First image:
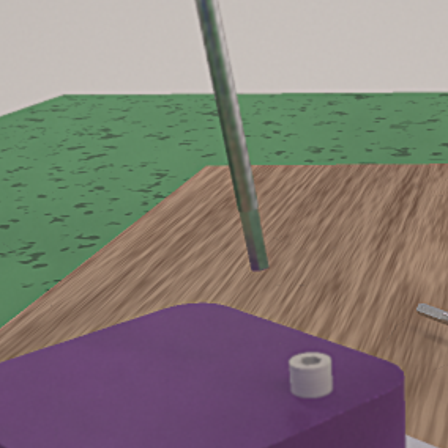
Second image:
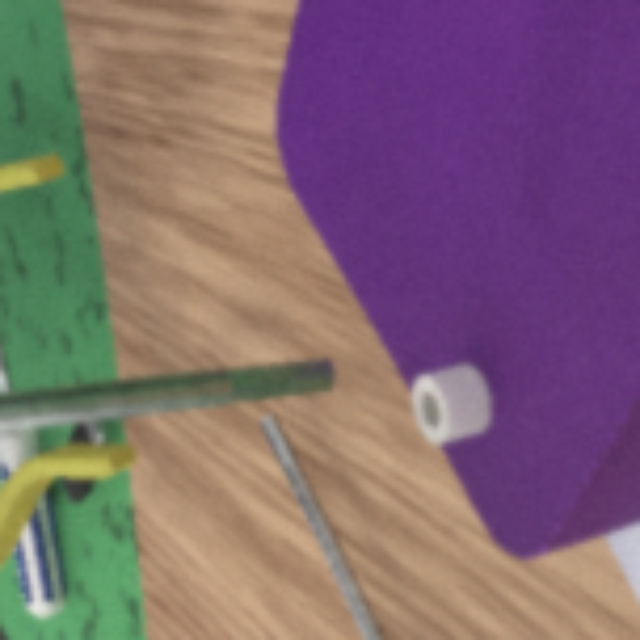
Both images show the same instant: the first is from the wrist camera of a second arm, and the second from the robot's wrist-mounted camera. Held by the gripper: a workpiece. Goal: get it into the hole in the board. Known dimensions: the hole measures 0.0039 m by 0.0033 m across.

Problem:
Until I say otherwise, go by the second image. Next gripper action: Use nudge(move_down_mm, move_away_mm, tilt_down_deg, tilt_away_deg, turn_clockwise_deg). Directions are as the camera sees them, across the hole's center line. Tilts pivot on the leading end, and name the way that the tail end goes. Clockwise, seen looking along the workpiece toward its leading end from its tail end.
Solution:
nudge(5.5, 8.1, 7, -1, 17)
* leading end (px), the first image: (260, 267)
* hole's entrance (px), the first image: (310, 360)
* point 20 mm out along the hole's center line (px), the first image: (303, 238)
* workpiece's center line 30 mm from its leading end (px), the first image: (222, 79)
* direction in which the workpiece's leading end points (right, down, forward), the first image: [0.17, 0.89, 0.42]
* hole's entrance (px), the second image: (430, 410)
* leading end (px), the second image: (328, 373)
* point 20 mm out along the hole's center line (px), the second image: (247, 460)
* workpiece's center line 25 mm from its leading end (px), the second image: (60, 405)
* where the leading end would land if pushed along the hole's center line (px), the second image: (455, 340)
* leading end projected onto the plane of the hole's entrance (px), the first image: (266, 347)
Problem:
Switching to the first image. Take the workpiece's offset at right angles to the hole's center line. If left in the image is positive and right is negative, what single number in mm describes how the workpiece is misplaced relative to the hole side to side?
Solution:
+6.8 mm
